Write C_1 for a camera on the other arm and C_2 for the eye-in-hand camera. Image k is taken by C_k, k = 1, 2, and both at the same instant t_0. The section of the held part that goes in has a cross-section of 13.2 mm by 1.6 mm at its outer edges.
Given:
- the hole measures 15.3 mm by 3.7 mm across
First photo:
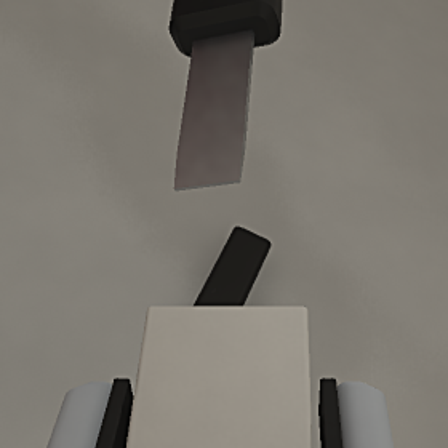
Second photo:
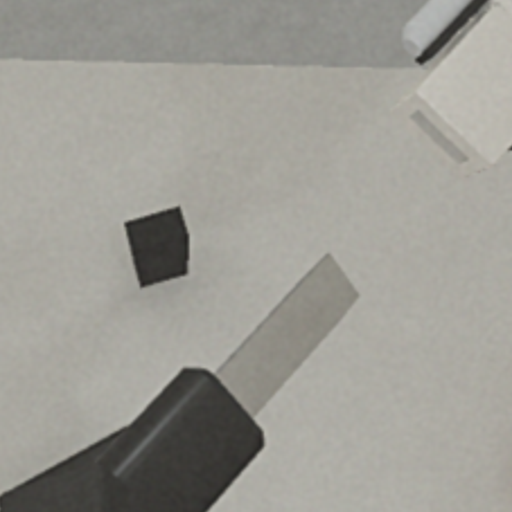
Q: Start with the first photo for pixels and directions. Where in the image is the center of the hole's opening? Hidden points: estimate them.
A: (229, 326)
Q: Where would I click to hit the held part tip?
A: (206, 185)
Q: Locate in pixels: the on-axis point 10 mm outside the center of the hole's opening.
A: (232, 273)
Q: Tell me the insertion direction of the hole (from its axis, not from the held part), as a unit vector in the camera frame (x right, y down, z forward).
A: [0.00, 0.80, -0.59]
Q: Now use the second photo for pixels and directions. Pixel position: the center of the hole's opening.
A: (438, 137)
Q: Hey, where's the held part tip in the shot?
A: (344, 274)
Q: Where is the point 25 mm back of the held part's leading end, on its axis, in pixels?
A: (272, 353)
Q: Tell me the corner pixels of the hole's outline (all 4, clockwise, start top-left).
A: (408, 116), (418, 109), (469, 159), (458, 164)
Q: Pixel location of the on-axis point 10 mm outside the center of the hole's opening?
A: (407, 172)
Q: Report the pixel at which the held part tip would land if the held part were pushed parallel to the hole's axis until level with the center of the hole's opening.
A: (446, 162)
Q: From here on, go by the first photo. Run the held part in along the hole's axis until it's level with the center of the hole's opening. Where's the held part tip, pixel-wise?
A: (191, 341)
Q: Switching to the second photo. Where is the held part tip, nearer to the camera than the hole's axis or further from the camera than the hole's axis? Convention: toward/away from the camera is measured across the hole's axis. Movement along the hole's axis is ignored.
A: further
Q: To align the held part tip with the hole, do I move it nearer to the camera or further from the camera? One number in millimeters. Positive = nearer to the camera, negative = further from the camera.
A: 5.3
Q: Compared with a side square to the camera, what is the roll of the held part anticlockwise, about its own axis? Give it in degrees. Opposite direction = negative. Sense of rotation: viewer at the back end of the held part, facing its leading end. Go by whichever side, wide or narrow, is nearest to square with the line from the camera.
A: -30
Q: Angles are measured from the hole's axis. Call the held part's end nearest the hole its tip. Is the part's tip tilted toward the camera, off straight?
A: No.
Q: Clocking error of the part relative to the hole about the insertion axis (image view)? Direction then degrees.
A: CW 15 deg
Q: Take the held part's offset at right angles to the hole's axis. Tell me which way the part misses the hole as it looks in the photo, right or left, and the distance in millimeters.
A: Right, 4.8 millimeters
